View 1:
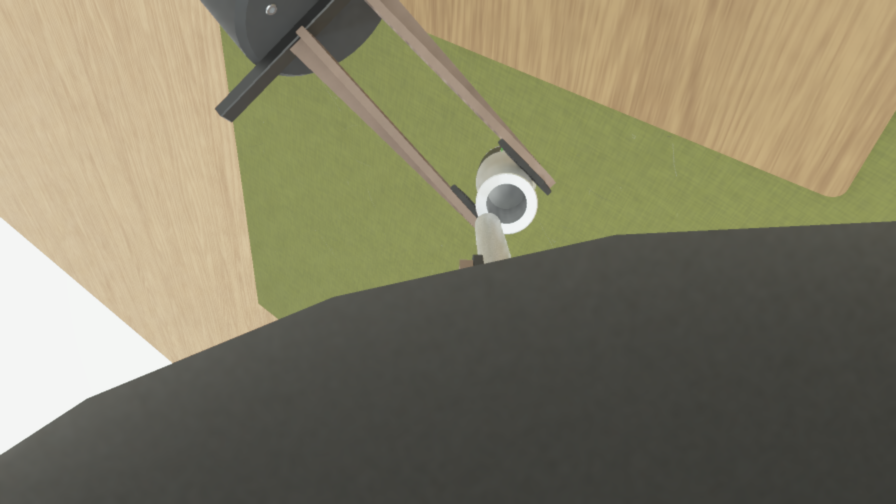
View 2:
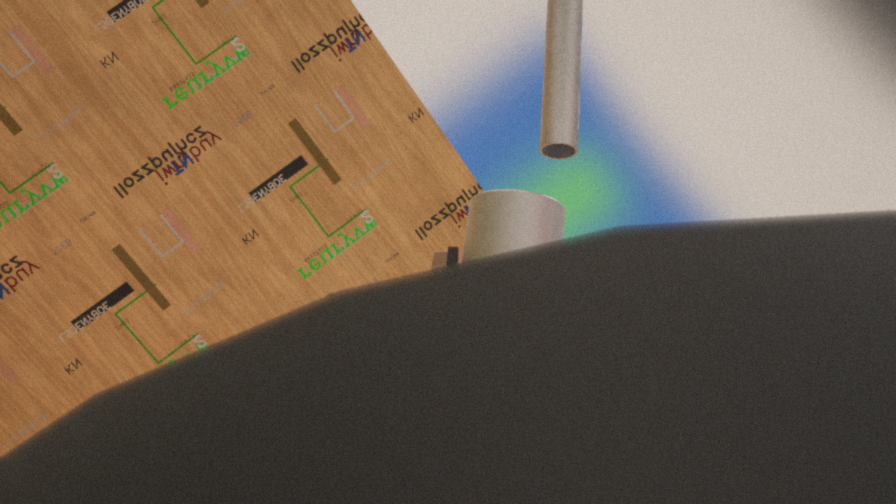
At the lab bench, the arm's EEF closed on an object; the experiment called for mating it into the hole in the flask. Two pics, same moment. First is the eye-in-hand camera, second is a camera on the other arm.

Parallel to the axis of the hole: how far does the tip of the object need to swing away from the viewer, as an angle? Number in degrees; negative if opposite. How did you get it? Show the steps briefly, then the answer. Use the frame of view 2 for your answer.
Tip at (558, 151)
30 mm back along its center line: (563, 33)
If it were straight, that would be at (570, 30)
The difference has a component of 3.0 px away from the viewer
At about 2.45 px/mm, that's 3.0 / 2.45 = 1.2 mm
Its back end leans asin(1.2 / 30) = 2° that way, so its tip points toward the viewer
So: 2
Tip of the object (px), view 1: (487, 225)
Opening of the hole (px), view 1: (506, 203)
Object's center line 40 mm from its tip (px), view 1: (493, 255)
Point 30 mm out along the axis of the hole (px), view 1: (507, 220)
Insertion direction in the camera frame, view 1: [0.08, -0.23, 0.97]
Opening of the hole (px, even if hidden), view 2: (517, 205)
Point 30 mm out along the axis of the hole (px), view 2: (531, 80)
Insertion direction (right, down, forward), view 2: [-0.13, 0.96, -0.24]
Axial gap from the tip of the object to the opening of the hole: 13.4 mm
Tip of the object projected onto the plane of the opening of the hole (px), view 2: (553, 209)
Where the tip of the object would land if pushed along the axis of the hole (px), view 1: (488, 218)
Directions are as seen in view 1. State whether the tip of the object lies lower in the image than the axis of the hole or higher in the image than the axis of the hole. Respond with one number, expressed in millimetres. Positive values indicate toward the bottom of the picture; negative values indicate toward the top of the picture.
4.9
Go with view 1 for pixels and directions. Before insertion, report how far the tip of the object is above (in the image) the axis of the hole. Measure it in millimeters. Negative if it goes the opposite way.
-4.9
